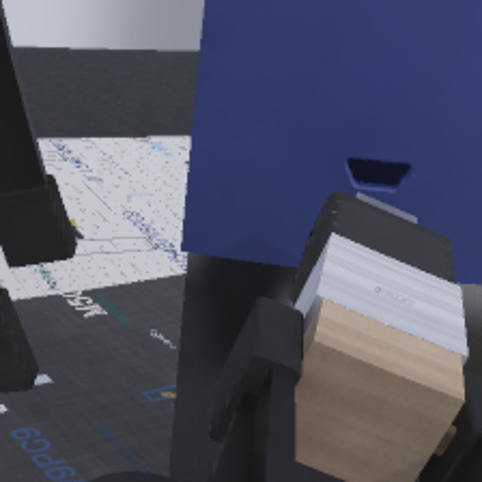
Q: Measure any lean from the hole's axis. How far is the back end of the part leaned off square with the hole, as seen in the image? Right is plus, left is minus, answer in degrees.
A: -3.2°
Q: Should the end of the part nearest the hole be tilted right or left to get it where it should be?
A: left
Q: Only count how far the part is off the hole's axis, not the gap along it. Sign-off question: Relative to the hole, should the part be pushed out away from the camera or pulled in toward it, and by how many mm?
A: In toward the camera, 6 mm
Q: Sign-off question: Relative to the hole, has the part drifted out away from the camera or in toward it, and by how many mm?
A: Out away from the camera, 6 mm
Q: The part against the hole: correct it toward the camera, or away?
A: toward the camera
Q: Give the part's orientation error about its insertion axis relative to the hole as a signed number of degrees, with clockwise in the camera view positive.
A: 17.7°
